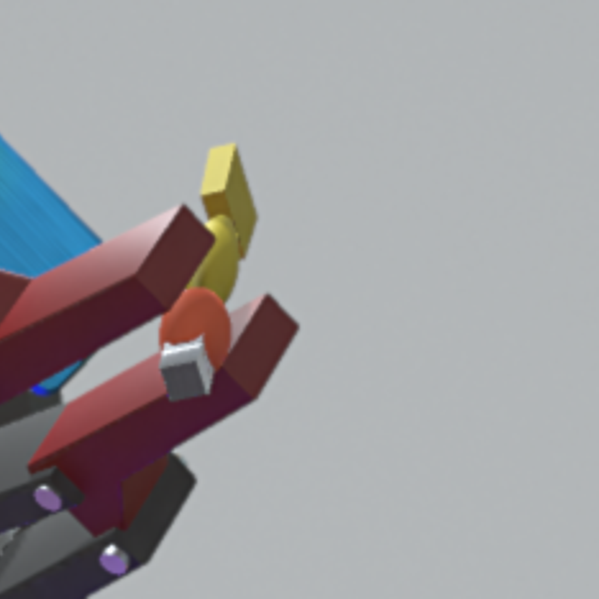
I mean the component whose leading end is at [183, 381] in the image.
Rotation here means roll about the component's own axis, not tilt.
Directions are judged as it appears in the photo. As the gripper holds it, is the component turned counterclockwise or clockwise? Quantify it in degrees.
Clockwise, 26 degrees
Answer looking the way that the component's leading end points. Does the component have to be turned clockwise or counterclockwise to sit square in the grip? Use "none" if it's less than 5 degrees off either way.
Clockwise
